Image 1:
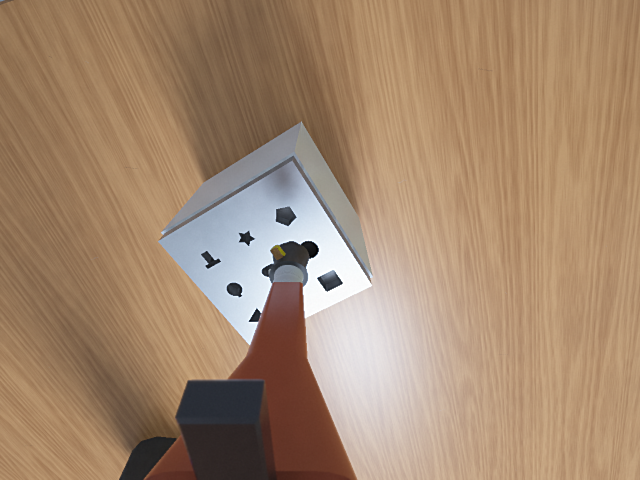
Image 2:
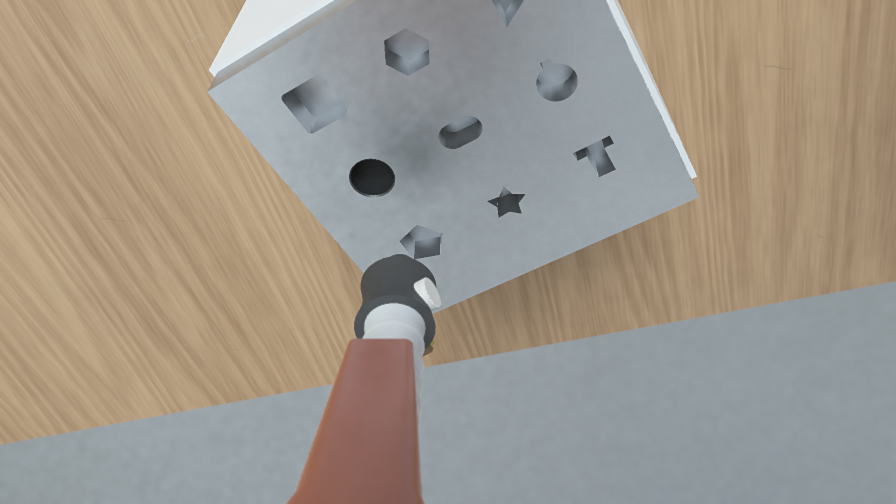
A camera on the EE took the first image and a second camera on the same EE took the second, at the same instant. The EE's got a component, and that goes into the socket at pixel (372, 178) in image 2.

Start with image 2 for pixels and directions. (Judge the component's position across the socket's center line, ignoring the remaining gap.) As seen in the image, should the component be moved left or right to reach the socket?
Left
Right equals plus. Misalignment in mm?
8.6 mm
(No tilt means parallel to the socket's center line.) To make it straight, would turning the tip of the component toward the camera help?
Yes
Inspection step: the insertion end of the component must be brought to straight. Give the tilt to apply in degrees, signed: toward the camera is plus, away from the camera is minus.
6°
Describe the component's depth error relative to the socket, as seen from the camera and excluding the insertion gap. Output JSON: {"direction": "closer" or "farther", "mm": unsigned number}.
{"direction": "farther", "mm": 10.3}
